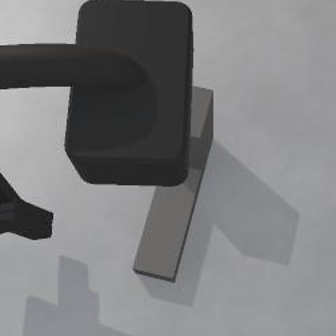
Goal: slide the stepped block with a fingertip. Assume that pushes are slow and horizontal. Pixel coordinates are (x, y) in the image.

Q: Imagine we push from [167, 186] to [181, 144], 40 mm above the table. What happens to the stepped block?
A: It slides along with almost no turn.
